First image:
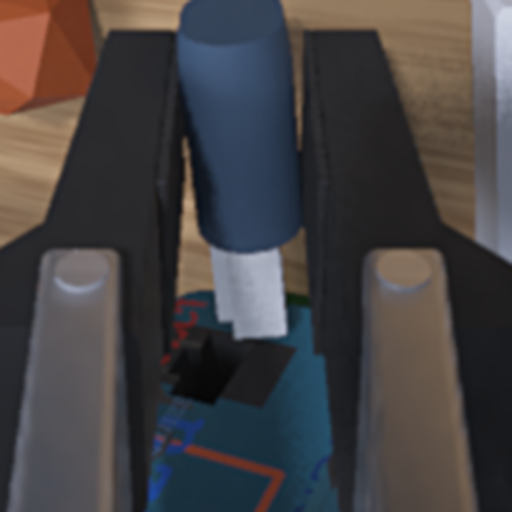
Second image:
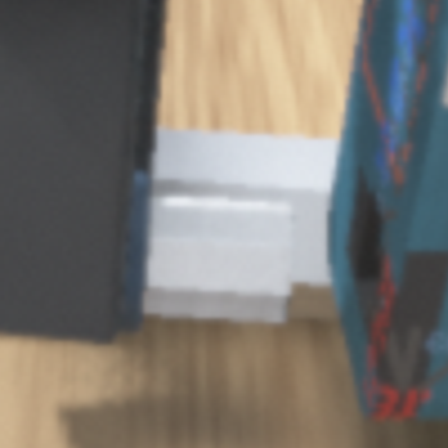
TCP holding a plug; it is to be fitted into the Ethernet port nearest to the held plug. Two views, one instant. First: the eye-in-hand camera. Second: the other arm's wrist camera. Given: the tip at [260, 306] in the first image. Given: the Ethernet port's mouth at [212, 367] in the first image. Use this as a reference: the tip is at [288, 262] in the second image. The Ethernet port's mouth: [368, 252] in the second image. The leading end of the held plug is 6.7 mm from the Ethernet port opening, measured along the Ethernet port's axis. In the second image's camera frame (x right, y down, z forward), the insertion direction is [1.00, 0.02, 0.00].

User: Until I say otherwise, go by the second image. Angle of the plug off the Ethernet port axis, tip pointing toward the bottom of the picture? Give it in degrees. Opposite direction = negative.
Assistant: 2

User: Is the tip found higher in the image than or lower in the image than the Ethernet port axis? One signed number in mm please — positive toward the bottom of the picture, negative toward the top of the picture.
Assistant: 1

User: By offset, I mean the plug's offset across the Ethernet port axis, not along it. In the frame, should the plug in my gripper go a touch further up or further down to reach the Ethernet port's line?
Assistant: up

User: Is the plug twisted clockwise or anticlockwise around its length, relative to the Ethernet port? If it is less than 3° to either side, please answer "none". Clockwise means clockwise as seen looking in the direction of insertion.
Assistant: anticlockwise

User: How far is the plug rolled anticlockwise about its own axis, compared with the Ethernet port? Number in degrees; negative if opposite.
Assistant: 27

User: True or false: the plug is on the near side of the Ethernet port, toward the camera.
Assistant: False

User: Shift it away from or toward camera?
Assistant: Toward

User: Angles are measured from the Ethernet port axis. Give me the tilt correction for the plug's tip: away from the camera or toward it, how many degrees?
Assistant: Away from the camera, 5°

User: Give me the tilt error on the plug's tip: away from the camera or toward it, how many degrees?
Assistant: Toward the camera, 5°
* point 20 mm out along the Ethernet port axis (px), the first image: [183, 244]
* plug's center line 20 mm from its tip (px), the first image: [247, 181]
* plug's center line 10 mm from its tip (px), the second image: [193, 256]
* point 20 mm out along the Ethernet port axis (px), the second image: [171, 248]
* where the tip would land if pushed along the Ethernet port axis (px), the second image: [352, 264]
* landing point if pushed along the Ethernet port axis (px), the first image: [268, 346]

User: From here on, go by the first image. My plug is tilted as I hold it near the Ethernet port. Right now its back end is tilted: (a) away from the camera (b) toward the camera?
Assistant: b

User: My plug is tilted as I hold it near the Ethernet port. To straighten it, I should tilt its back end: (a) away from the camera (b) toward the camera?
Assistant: a

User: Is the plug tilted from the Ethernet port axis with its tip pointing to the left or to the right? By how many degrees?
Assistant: 5° left
